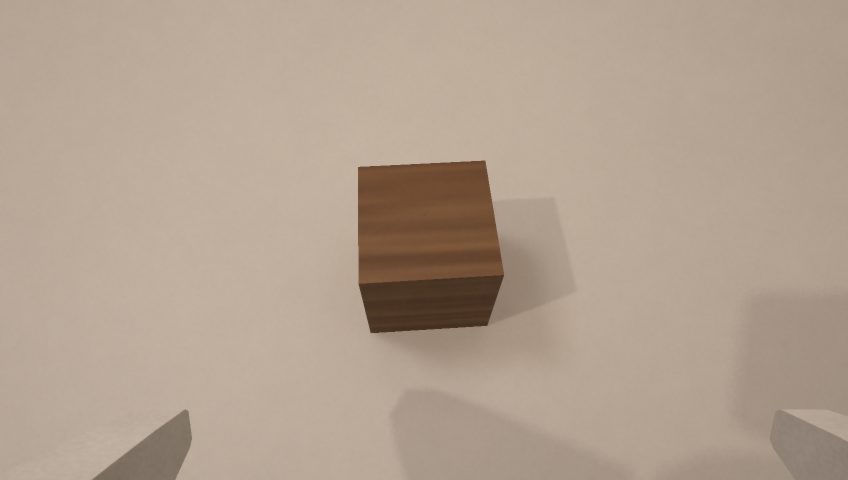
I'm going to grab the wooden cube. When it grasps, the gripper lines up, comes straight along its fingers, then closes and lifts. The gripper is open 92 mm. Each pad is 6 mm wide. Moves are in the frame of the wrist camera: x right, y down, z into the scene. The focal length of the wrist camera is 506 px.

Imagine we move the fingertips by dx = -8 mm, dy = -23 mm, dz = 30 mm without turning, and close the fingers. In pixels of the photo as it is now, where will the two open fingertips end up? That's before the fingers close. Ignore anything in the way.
(218, 268) and (643, 269)

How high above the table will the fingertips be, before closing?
33 mm

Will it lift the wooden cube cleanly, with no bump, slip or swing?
No.

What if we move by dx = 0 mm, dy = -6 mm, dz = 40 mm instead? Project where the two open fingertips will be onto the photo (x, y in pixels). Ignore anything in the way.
(268, 337) and (656, 338)

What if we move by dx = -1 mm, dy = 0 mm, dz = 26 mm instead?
(244, 378) and (681, 379)
